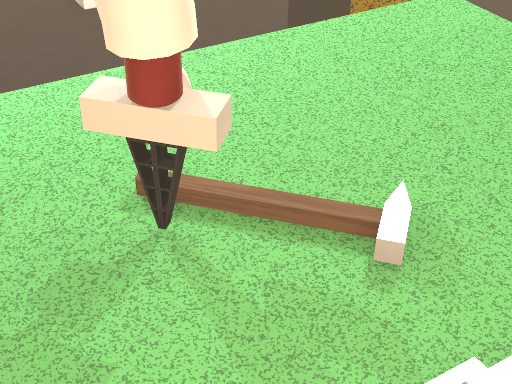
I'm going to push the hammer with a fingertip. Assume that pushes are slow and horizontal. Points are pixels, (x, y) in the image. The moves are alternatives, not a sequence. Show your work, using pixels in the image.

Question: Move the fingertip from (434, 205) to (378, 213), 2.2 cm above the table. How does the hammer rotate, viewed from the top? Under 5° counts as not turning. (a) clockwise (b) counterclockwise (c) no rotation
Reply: Center of mass: (374, 222)
Looking along the push, its line passes 0.1 cm right of the center of mass.
That leaves almost no lever to turn it.
Answer: c

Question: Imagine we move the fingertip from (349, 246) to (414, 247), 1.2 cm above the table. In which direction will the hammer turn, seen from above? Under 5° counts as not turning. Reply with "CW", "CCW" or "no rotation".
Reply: Center of mass: (374, 222)
Looking along the push, its line passes 3.7 cm right of the center of mass.
Pushing on the right turns it counterclockwise.
Answer: CCW

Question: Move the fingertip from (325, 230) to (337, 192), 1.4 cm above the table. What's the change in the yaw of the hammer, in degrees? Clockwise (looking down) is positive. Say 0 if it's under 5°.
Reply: Center of mass: (374, 222)
Looking along the push, its line passes 4.2 cm left of the center of mass.
Pushing on the left turns it clockwise.
Answer: 40

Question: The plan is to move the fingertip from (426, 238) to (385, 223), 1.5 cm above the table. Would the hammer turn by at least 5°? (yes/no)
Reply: Center of mass: (374, 222)
Looking along the push, its line passes 0.1 cm right of the center of mass.
That leaves almost no lever to turn it.
Answer: no

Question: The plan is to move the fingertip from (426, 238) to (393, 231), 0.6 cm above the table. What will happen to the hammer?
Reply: Center of mass: (374, 222)
The line of the push goes through the center of mass.
That leaves almost no lever to turn it.
Answer: It slides along with almost no turn.
